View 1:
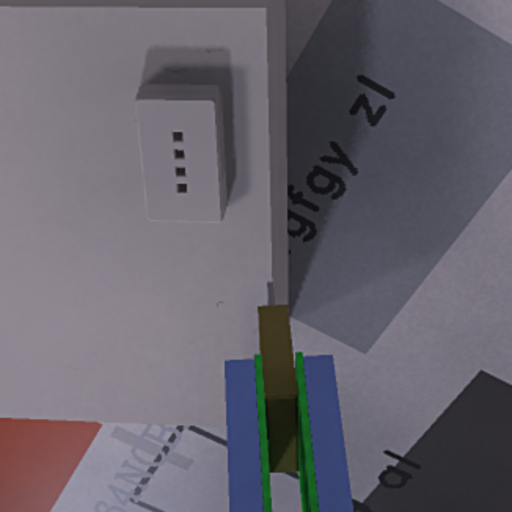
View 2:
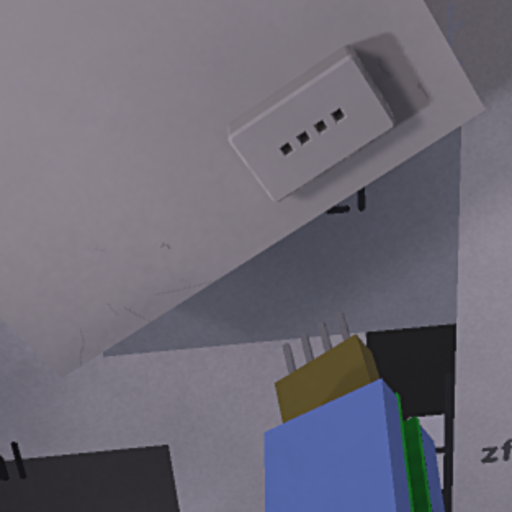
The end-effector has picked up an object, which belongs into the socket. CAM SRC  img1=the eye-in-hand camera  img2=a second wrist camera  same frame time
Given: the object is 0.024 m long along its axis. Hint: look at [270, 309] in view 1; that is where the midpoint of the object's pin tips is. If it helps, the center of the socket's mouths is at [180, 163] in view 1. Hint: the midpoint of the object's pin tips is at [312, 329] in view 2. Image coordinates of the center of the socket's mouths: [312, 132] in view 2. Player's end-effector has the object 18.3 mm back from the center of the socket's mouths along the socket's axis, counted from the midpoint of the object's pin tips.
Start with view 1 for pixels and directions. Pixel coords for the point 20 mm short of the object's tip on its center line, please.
[280, 412]
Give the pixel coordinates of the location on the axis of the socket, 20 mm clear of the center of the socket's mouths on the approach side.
[154, 240]
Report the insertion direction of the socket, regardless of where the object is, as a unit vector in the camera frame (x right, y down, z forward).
[0.10, -0.63, 0.77]
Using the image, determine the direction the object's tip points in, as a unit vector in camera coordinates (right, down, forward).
[-0.04, -0.62, 0.78]
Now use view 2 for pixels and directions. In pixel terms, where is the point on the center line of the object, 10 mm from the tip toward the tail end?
[327, 384]
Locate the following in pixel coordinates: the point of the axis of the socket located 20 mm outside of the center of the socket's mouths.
[328, 201]
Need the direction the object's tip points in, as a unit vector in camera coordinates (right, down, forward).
[-0.17, -0.67, 0.73]
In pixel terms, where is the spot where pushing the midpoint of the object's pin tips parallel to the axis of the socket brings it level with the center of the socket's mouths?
[300, 257]
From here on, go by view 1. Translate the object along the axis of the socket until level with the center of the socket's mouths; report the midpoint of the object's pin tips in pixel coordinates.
[282, 234]
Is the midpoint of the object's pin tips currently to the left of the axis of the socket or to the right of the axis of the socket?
right
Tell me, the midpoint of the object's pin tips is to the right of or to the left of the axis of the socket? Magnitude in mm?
right, 15.7 mm
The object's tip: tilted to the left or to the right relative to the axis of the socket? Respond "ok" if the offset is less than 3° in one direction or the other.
left
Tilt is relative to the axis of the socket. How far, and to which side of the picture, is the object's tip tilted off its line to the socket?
8° to the left
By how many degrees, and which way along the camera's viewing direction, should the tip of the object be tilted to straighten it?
2° toward the camera
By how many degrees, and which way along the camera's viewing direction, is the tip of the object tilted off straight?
2° away from the camera
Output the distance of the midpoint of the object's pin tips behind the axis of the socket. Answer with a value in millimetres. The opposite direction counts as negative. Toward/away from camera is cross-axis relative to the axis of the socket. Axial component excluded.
7.1
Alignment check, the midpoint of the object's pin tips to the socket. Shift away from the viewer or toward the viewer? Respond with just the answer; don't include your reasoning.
toward
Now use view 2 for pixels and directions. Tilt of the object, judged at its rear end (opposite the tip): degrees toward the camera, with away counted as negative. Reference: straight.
-7°
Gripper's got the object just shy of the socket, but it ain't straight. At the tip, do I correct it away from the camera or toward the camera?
Away
